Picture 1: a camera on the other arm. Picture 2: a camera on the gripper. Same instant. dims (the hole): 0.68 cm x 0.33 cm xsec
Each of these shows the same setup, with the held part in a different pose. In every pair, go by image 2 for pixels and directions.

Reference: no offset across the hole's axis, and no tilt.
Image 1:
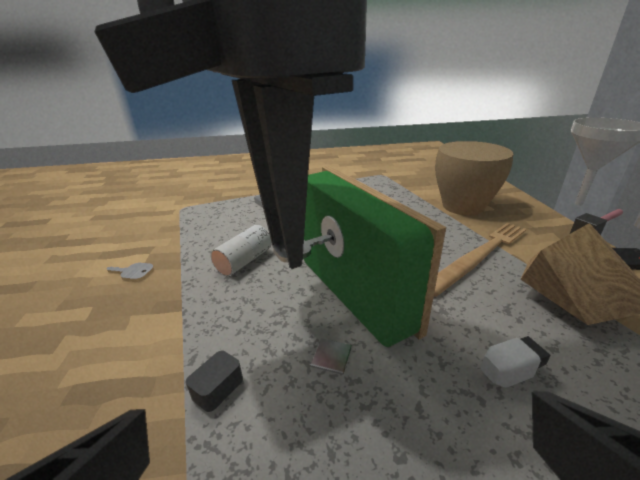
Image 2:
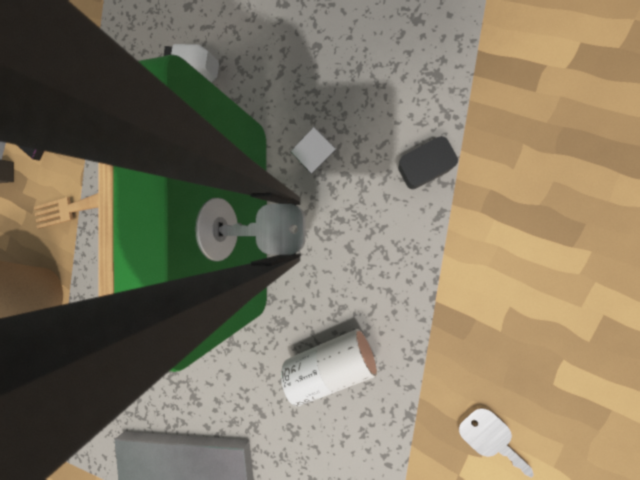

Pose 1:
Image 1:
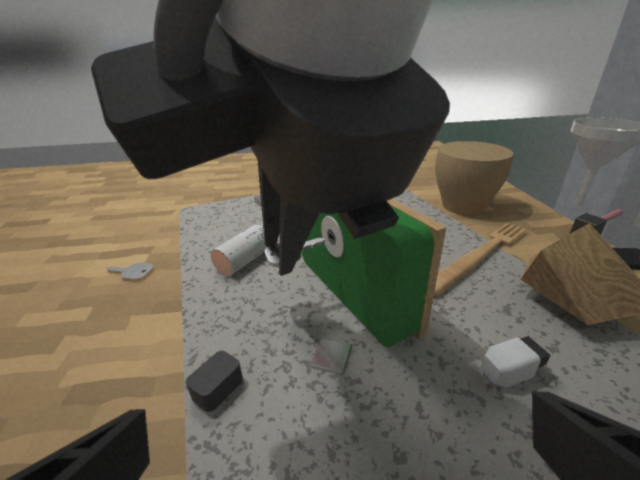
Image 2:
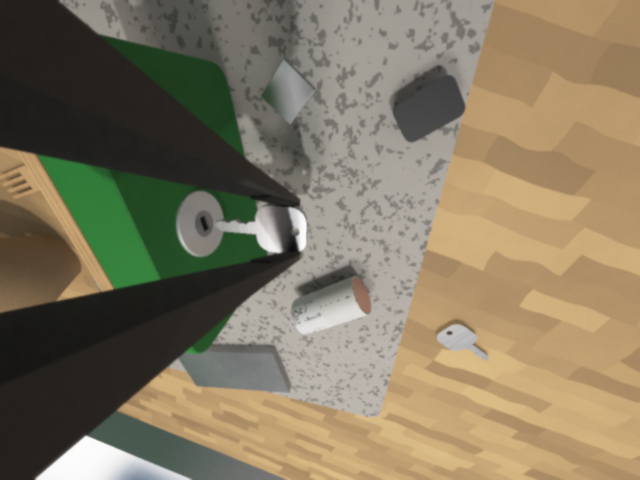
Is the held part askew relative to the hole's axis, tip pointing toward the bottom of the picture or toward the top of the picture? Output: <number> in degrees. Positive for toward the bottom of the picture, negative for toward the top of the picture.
-5

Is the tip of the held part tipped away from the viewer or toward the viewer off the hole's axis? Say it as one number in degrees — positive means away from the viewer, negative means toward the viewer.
-8

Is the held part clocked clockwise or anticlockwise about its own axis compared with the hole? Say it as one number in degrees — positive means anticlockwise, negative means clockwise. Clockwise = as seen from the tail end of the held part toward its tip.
-2

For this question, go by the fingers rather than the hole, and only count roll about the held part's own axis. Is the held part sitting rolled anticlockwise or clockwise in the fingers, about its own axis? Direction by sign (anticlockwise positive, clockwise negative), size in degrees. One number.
24

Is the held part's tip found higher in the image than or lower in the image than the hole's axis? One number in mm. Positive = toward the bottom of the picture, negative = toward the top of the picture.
0.0

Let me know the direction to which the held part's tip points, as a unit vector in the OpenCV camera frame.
[-0.99, -0.08, 0.08]

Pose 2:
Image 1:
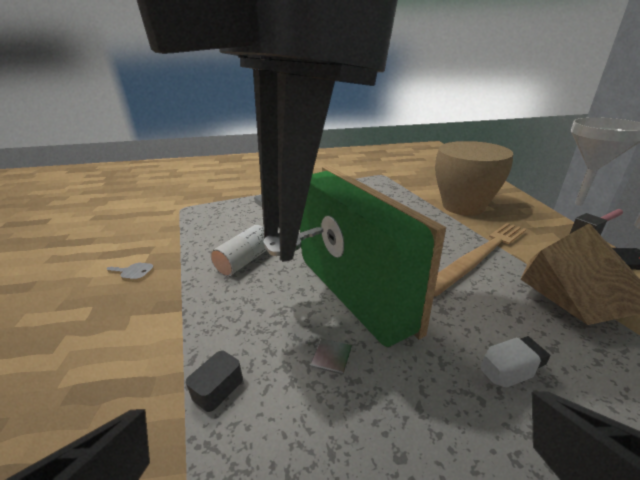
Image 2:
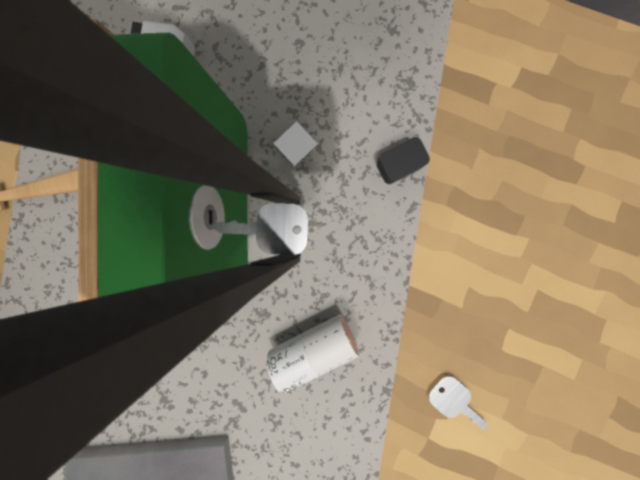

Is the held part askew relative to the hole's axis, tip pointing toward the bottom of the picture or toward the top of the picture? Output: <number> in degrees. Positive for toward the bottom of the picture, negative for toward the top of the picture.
-3

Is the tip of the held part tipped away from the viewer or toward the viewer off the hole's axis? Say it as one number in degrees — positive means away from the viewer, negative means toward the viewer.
-3

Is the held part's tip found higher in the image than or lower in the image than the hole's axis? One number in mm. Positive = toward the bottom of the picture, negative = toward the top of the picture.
4.0

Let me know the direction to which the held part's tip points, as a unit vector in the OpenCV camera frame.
[-1.00, -0.05, -0.01]

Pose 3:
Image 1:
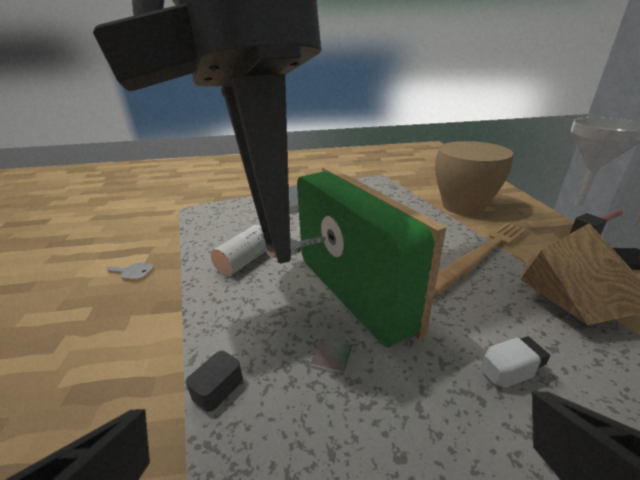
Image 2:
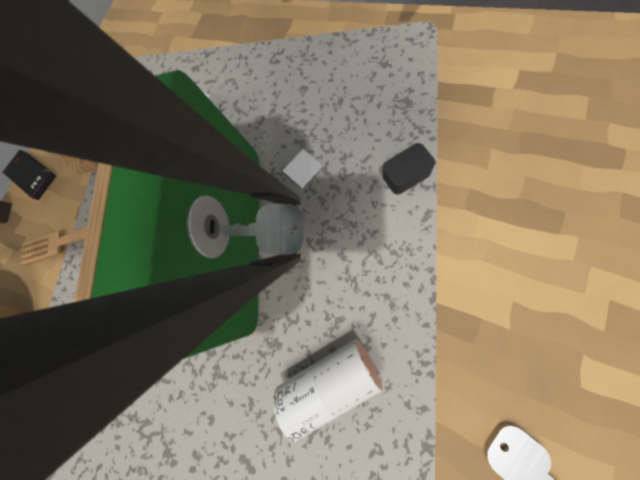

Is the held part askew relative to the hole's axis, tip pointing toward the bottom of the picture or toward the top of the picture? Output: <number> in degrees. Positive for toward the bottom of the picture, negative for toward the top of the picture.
-5

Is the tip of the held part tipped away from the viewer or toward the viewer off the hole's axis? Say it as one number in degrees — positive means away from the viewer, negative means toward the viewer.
2

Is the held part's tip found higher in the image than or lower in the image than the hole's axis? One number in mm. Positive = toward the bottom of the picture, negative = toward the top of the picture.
1.8

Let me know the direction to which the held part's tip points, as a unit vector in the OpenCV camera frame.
[-0.98, 0.00, 0.22]

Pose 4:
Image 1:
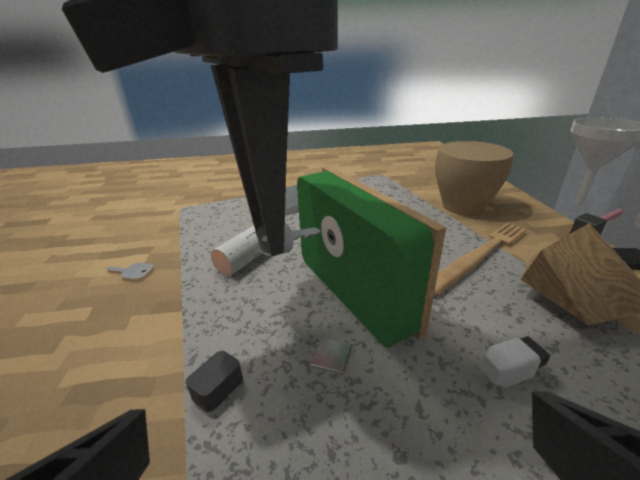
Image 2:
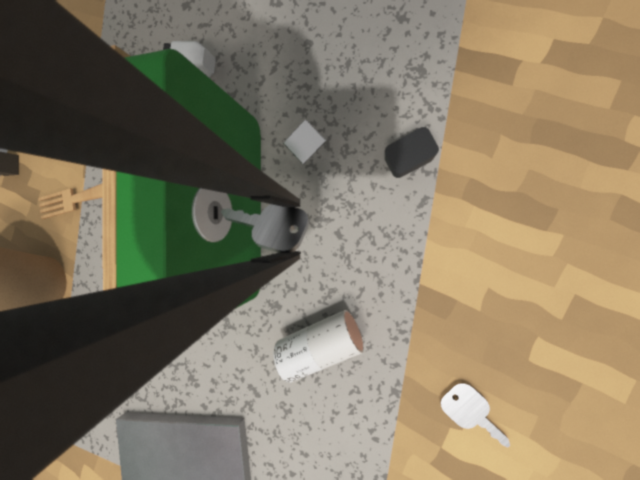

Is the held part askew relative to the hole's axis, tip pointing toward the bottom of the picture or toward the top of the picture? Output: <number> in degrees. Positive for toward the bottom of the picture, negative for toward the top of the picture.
-14

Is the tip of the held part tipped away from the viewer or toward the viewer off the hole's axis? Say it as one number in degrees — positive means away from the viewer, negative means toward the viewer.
1

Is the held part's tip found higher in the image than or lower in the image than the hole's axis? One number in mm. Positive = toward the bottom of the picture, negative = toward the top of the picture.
-0.3

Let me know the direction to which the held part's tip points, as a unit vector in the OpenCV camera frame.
[-0.95, -0.24, 0.21]

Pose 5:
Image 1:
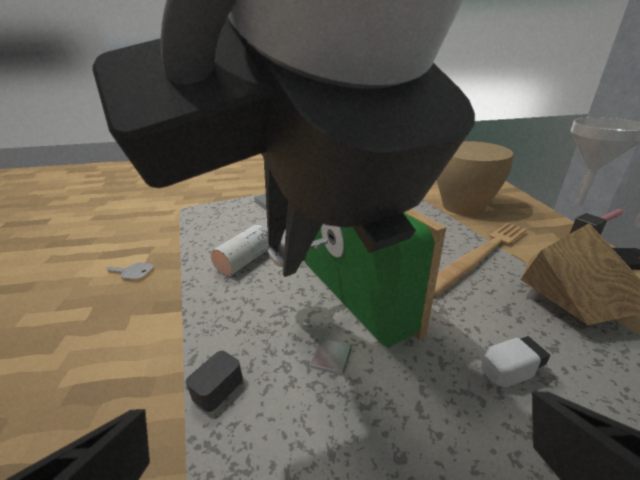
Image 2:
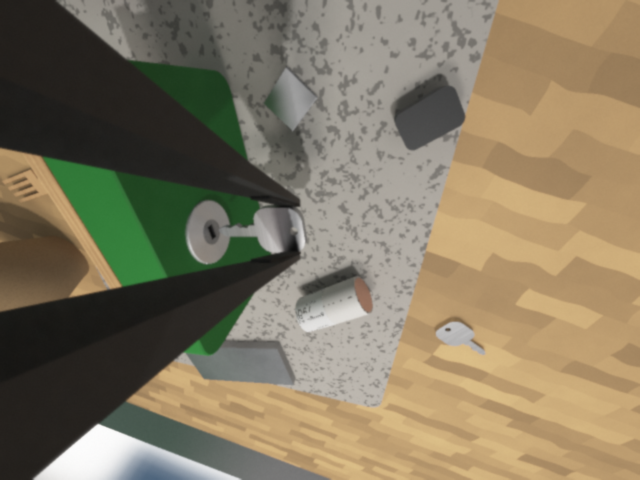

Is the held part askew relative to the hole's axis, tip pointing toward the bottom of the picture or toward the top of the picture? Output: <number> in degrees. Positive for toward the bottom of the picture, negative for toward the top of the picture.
0

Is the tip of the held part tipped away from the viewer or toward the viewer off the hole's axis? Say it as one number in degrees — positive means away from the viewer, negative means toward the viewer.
0

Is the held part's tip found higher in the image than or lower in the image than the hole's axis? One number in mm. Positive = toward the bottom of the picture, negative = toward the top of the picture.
-1.1

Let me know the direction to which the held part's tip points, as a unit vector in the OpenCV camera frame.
[-0.98, 0.00, 0.22]
